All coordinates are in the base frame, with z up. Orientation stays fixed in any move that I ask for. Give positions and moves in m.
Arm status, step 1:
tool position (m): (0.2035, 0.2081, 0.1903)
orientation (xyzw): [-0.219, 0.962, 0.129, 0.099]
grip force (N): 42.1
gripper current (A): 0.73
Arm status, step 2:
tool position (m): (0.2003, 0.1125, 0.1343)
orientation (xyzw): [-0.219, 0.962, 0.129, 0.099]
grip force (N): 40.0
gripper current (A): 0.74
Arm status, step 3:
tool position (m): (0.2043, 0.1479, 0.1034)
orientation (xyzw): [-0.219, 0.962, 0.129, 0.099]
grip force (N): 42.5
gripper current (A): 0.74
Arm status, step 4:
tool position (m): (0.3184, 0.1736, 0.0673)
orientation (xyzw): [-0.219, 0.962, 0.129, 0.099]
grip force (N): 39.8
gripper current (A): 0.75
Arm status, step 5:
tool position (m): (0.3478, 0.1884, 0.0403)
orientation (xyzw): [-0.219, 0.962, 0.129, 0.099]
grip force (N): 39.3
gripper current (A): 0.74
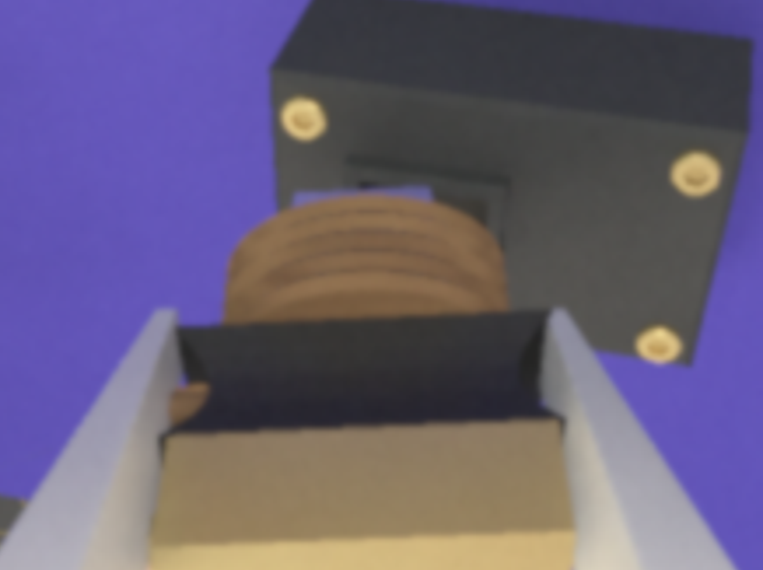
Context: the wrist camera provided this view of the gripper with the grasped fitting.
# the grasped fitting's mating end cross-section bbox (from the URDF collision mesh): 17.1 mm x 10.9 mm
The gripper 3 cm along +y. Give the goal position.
(0.3478, 0.2184, 0.0403)
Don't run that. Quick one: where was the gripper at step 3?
(0.2043, 0.1479, 0.1034)
